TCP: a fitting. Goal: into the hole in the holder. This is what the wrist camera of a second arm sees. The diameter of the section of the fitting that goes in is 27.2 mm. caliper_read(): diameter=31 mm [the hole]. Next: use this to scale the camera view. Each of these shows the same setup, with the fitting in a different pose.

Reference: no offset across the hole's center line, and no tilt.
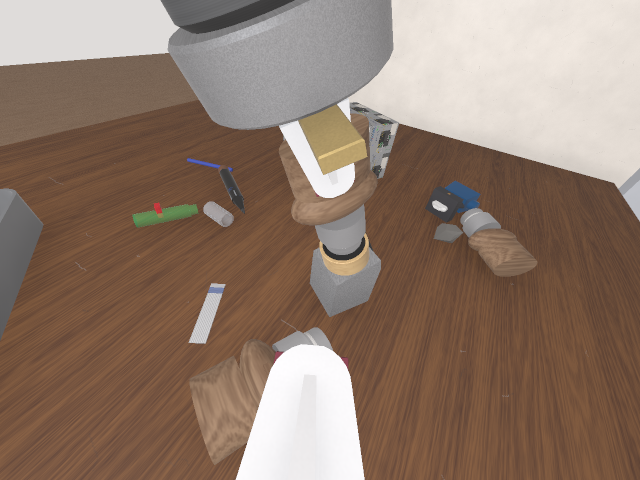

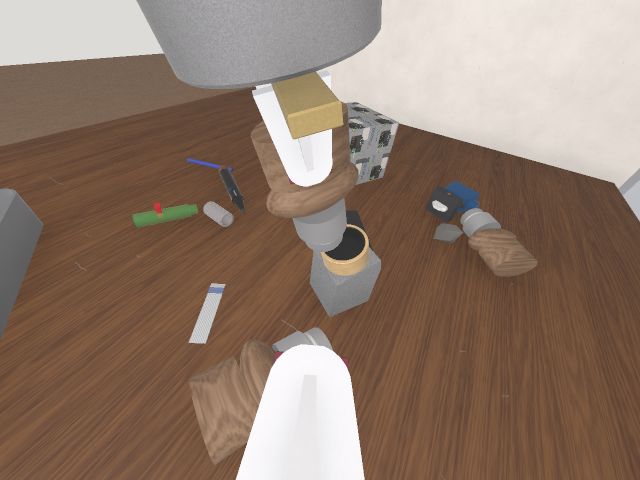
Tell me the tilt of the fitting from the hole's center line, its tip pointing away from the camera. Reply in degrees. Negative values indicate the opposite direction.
-1
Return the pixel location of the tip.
(323, 237)

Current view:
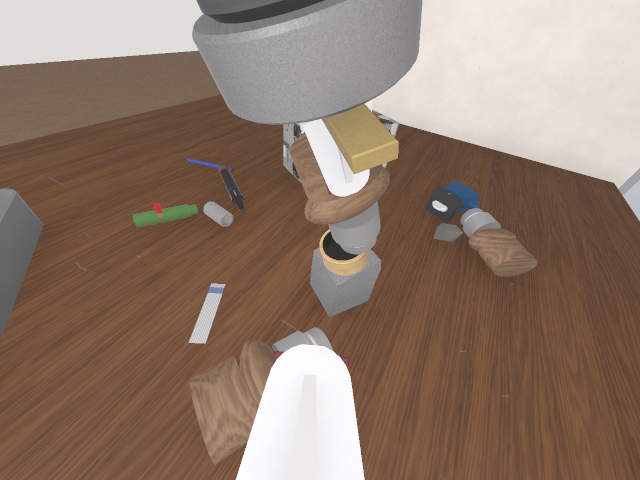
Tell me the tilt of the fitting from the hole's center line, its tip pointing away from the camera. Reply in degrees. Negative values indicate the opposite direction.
-1
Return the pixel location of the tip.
(357, 239)

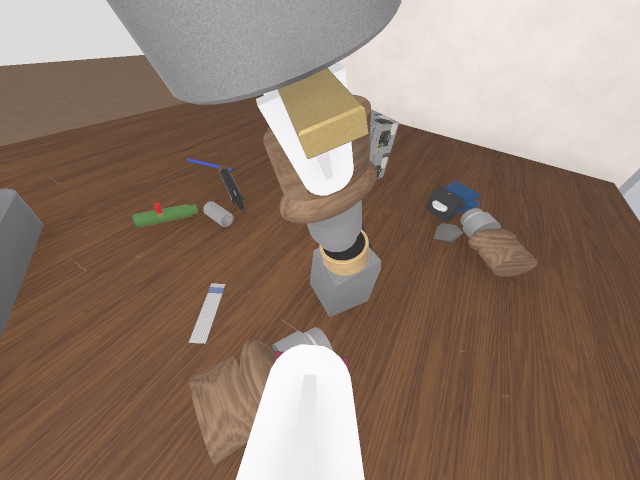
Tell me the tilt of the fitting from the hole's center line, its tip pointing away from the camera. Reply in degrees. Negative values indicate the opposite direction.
5
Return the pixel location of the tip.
(337, 235)

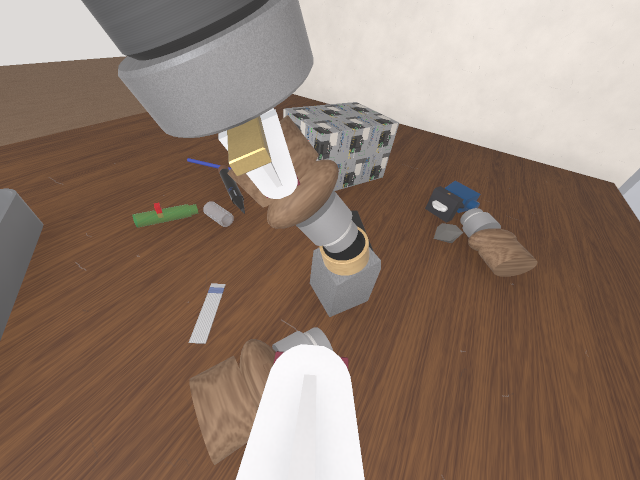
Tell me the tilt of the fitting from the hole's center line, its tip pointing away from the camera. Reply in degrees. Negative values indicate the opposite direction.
-15
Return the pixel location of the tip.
(342, 238)

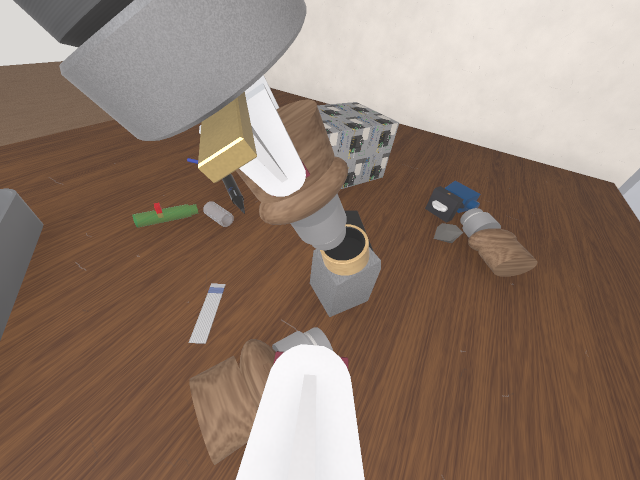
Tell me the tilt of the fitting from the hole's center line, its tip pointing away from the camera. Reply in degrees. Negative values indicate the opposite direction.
2
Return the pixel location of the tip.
(327, 234)
